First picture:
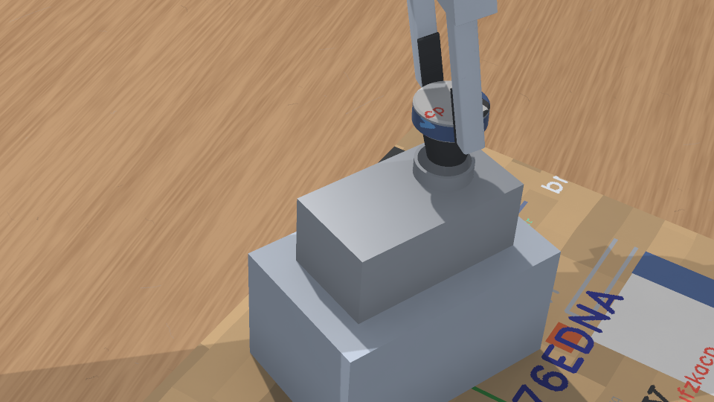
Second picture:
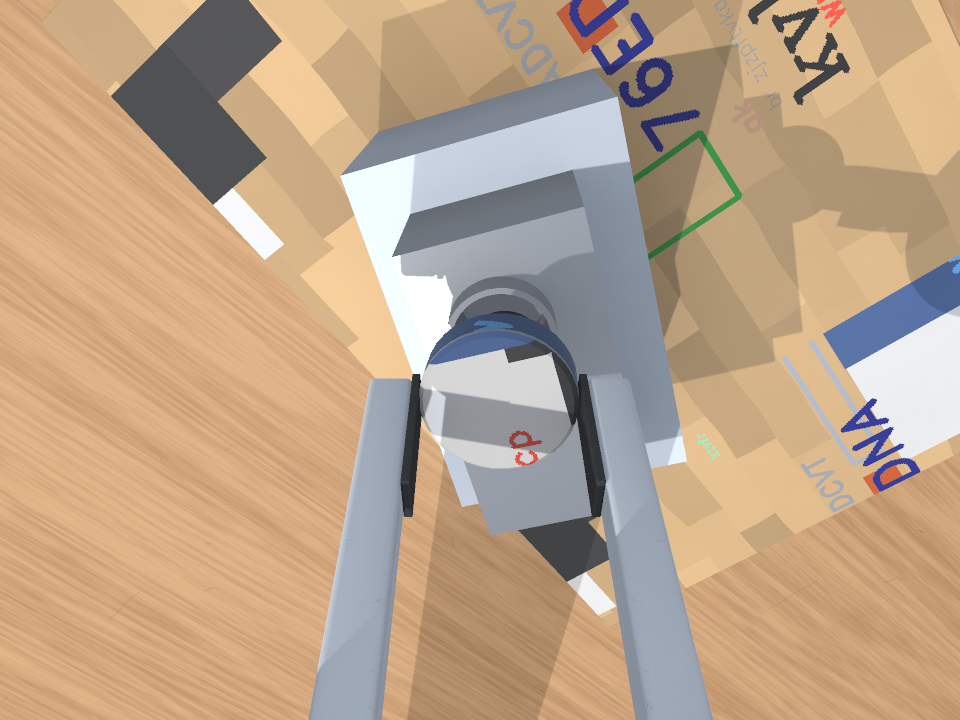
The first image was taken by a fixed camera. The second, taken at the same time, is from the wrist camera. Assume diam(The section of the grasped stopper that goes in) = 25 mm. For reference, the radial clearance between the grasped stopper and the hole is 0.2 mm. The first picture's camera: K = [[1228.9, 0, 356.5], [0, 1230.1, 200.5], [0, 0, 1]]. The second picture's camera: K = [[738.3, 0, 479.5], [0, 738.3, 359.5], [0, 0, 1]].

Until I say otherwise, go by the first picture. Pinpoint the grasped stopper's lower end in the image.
(446, 154)
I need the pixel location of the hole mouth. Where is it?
(444, 158)
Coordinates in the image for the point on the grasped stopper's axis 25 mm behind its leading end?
(450, 110)
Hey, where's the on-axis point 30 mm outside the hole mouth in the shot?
(450, 107)
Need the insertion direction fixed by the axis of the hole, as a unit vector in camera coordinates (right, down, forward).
[-0.05, 0.75, 0.66]
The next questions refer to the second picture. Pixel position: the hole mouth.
(501, 340)
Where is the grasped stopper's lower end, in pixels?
(505, 344)
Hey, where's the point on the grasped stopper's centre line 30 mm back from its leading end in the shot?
(497, 405)
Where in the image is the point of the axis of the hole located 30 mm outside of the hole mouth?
(500, 399)
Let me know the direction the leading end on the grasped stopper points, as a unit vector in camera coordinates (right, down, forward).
[0.08, -0.46, 0.88]
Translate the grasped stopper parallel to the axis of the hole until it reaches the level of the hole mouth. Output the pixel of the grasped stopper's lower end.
(505, 339)
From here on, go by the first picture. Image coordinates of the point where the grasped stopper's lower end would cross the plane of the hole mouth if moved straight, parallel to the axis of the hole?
(445, 160)
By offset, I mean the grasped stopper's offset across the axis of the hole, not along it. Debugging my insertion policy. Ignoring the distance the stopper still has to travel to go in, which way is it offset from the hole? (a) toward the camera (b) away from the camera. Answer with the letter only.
a
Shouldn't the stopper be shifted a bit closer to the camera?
No
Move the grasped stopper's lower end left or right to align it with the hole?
Left
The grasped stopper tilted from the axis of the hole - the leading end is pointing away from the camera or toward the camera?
Toward
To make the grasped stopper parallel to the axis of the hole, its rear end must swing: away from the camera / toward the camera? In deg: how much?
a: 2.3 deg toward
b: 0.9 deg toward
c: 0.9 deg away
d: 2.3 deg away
a
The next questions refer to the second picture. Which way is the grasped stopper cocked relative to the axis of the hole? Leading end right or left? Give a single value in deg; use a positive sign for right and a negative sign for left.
2.6
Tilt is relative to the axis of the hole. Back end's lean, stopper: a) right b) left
b
